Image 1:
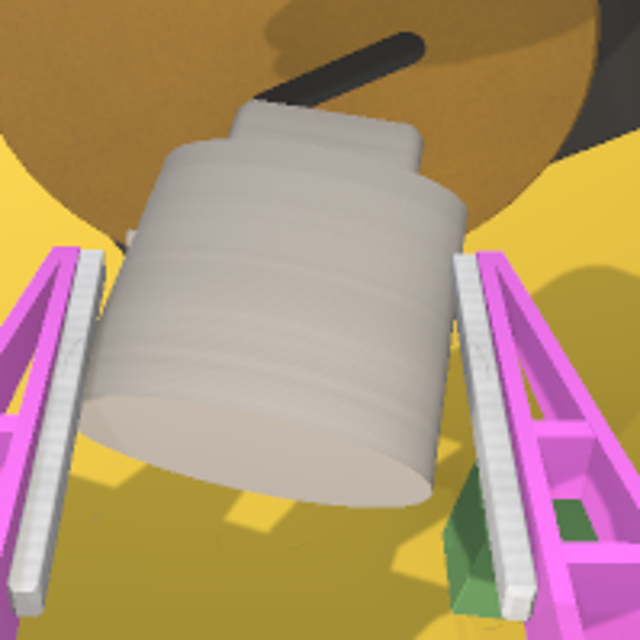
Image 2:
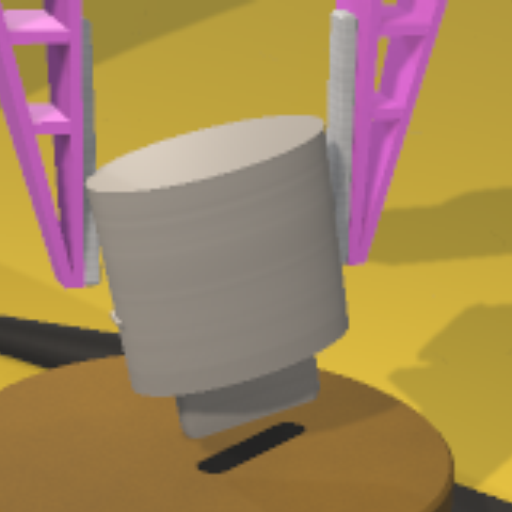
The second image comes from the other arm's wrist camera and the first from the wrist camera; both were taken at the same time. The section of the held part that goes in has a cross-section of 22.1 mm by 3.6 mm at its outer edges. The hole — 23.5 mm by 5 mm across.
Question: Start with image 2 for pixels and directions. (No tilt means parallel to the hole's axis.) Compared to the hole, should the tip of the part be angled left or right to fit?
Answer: Left.
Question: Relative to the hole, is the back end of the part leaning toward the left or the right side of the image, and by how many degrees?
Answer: Toward the left side, 9 degrees
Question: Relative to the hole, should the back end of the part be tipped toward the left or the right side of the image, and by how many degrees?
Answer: Toward the right side, 9 degrees
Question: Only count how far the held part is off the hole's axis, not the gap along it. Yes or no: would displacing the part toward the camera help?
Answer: No
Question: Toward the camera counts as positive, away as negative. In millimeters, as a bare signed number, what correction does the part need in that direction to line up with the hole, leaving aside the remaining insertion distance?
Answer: -2
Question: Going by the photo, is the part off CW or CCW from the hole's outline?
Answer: It's off 30° CW.
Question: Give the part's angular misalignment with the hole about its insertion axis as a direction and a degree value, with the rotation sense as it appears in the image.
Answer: clockwise 30 deg
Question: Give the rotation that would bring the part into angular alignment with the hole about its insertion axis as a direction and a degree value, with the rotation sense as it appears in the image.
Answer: anticlockwise 30 deg
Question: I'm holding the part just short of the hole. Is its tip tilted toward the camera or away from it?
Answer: Away from the camera.
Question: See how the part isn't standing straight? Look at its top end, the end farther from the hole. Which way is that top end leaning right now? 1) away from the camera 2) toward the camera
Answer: 2
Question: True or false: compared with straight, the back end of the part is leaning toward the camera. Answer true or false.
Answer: true
